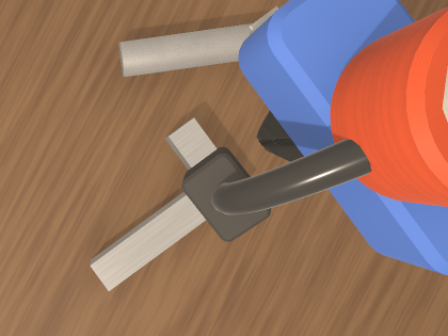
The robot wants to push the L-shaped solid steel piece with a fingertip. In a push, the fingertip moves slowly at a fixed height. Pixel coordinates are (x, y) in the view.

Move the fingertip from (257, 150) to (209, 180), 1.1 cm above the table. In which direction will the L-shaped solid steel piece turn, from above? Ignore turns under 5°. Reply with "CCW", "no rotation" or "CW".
no rotation
